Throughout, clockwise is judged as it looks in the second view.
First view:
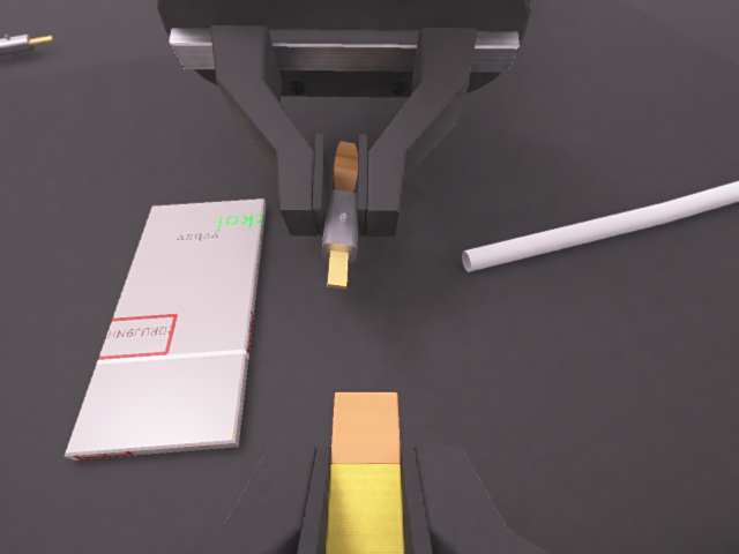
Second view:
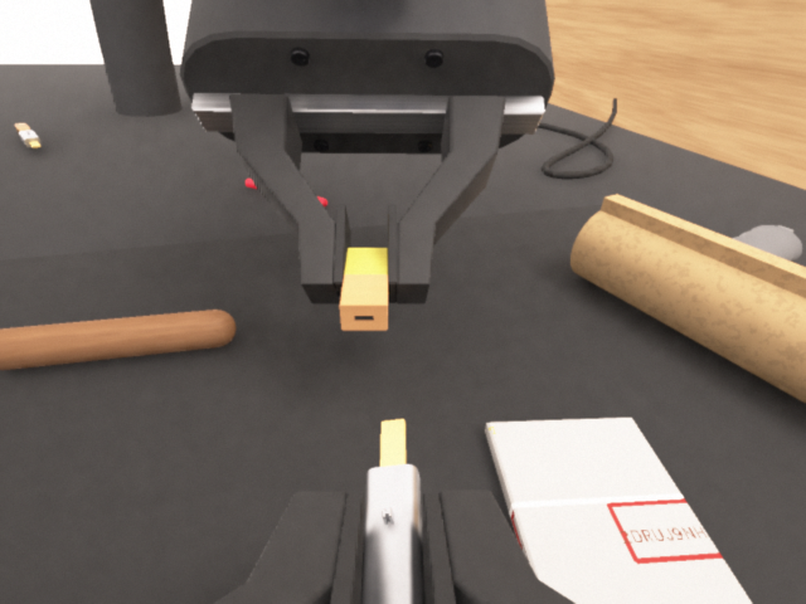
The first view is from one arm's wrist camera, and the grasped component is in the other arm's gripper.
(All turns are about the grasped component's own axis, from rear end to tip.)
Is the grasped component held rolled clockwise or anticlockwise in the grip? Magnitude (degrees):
10.2 degrees anticlockwise
